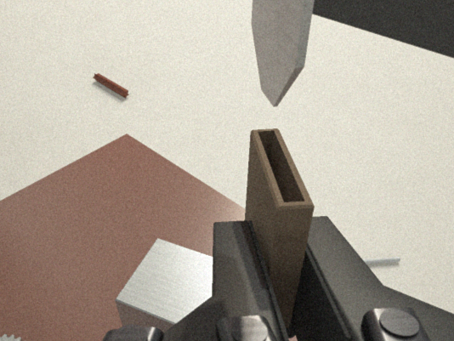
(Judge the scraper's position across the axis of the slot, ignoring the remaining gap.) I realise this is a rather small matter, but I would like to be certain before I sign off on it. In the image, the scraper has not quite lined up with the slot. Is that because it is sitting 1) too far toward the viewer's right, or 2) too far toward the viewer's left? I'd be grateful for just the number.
2
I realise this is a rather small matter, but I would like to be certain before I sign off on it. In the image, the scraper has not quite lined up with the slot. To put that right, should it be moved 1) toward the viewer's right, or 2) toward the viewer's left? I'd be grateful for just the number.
1
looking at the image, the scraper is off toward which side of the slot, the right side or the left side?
the left side
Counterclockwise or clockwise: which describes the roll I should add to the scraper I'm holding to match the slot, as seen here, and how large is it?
Clockwise, 5°.
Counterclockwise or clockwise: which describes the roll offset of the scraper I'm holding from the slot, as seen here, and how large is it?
Counterclockwise, 5°.
